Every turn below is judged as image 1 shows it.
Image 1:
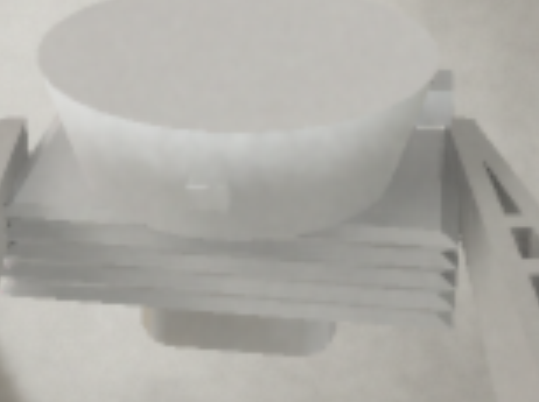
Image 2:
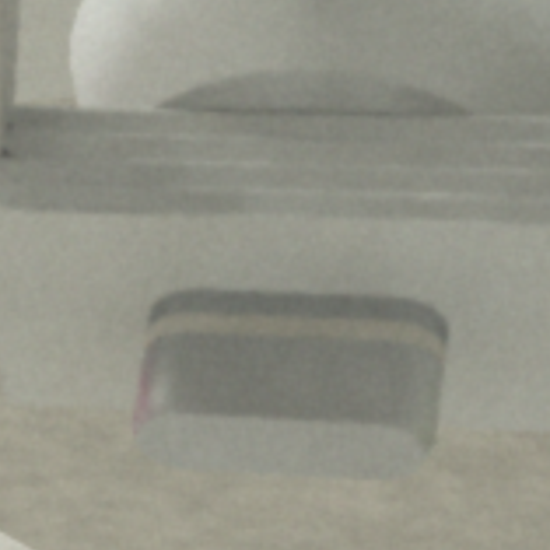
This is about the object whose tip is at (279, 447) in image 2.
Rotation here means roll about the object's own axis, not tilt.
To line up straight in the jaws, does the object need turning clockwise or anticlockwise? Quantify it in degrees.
Anticlockwise, 8°

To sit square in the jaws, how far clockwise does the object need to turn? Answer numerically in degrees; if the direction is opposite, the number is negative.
-8

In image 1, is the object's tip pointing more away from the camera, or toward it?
Away
